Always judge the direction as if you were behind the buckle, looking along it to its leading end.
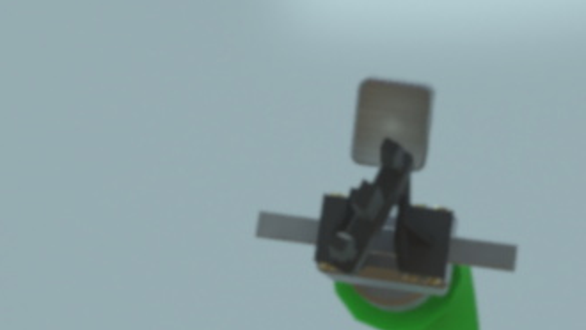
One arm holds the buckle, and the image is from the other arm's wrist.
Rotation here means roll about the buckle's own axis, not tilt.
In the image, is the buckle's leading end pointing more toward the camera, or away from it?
toward
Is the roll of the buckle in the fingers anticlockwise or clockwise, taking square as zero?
anticlockwise
